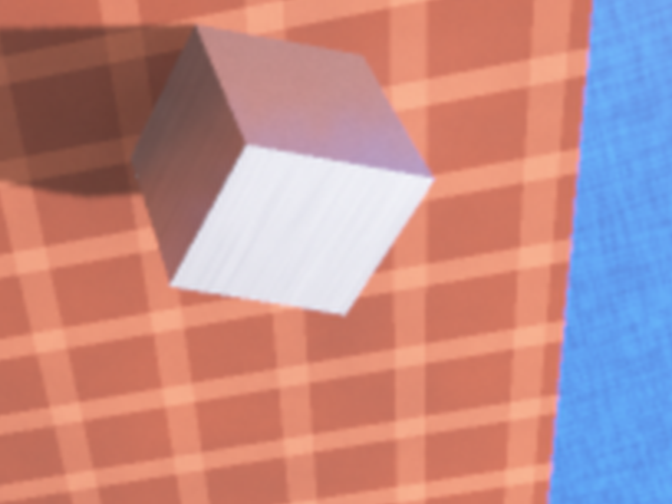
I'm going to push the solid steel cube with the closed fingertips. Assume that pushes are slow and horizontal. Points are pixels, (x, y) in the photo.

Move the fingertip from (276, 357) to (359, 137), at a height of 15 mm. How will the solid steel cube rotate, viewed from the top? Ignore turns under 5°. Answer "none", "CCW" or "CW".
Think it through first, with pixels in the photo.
In the photo, it goes mostly up.
The center of mass is at (269, 167). Projected to the push's height, it's at (262, 151).
The push's line passes right of the center of mass.
Pushing up, right of the center of mass, turns it counterclockwise.
Answer: CCW
